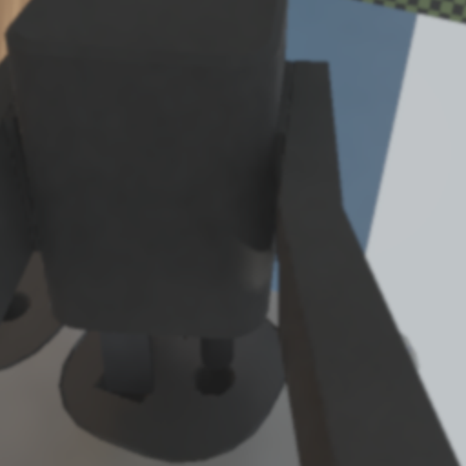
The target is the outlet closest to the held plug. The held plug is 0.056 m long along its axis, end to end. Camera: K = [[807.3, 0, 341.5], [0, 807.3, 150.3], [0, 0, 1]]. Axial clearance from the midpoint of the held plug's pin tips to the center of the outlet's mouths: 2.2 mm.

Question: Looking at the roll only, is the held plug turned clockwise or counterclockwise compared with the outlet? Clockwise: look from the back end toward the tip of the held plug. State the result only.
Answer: Counterclockwise

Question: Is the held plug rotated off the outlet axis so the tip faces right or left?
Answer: Left

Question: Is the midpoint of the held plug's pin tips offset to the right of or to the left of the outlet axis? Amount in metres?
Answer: 0.0000 m

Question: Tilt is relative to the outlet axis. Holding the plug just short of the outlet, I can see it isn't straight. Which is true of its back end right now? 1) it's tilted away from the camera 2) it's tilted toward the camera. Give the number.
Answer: 1

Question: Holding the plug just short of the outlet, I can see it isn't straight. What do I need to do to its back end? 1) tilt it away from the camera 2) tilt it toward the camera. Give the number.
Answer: 2
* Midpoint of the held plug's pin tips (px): [176, 356]
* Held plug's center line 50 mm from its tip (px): [161, 46]
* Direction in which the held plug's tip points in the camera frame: [-0.08, 0.83, 0.55]
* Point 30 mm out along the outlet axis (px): [163, 210]
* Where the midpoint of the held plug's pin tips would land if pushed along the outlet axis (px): [177, 366]
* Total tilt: 3°
